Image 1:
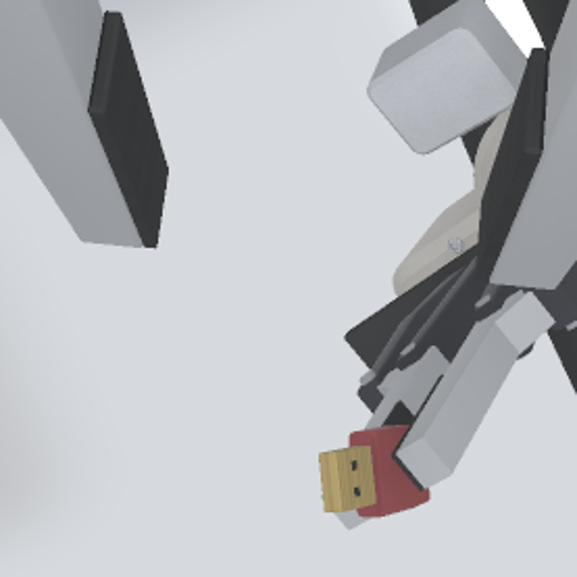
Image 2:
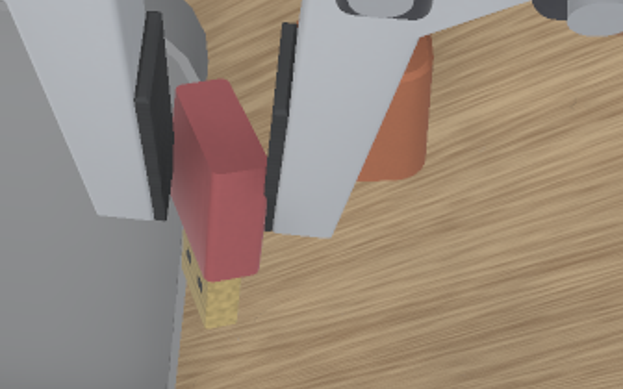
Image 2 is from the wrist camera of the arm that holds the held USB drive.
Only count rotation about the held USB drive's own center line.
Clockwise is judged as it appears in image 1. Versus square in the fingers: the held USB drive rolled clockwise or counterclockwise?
Clockwise

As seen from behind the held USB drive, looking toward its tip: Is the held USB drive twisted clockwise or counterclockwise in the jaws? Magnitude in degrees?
Counterclockwise, 23 degrees

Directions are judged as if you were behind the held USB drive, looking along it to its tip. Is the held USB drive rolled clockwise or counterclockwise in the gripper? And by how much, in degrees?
Counterclockwise, 23 degrees

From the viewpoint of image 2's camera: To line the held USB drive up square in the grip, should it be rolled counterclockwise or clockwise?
Clockwise
